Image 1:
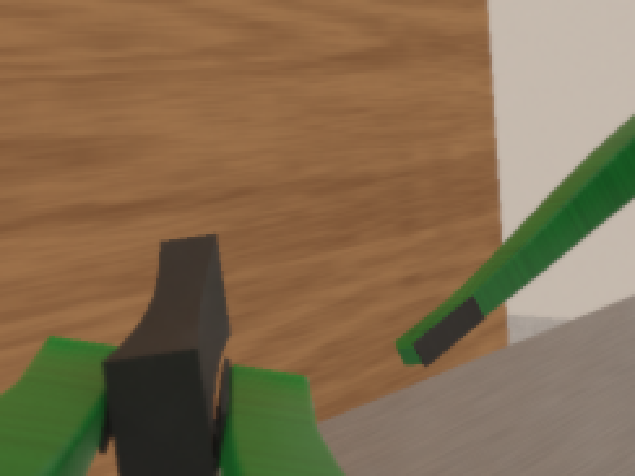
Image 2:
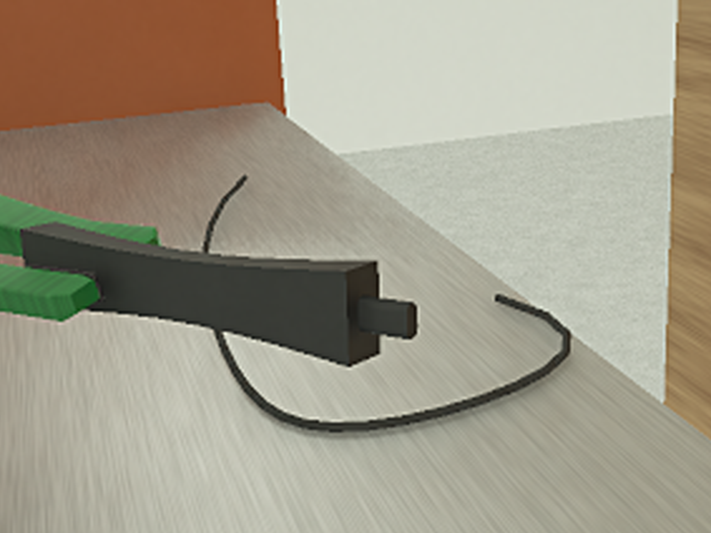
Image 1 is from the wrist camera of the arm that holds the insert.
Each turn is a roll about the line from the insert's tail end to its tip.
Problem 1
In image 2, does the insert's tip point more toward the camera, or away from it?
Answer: Toward

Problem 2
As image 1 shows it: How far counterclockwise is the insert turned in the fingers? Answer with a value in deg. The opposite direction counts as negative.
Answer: 17
